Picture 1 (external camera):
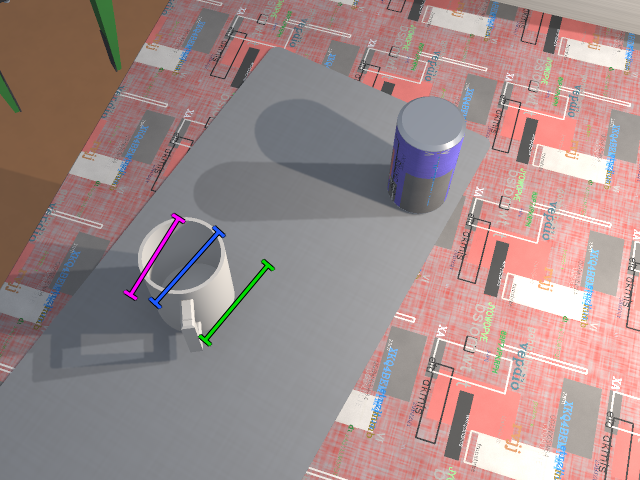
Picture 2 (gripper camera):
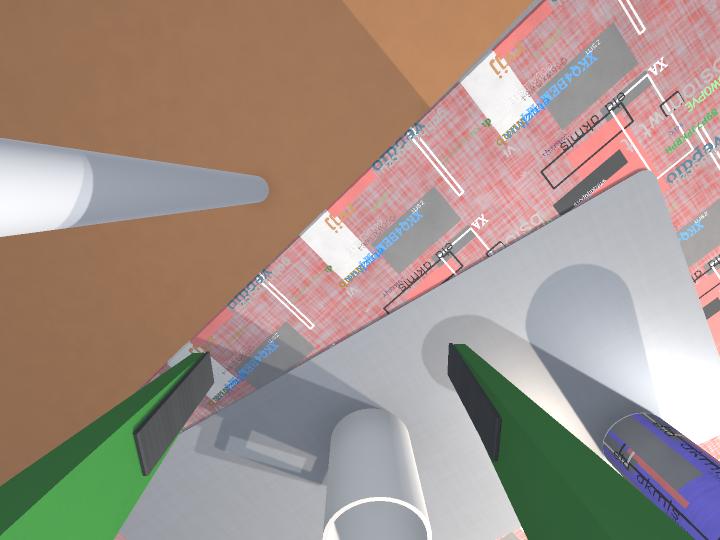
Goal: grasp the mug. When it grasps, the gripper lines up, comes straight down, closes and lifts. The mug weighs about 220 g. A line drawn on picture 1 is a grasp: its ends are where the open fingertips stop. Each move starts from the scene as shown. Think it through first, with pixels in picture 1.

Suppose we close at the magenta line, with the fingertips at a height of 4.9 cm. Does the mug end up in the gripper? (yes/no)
Open fingertips: [130, 295] and [178, 218]
Way in: clear.
The fingers overlap it by 4.2 cm from their tips.
They meet a corner or a slope.
That's too steep for friction to hold.
Answer: no

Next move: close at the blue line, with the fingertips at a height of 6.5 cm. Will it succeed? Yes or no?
Open fingertips: [155, 303] and [218, 231]
Way in: clear.
The fingers overlap it by 2.6 cm from their tips.
Width at the pads: 7.8 cm
Once gripped, the pads press on it head-on.
Weight: about 220 g
Center of mass: [190, 285], 0.9 cm horizontally from the middle of where it's gripped
The pads can hold that.
Answer: Yes
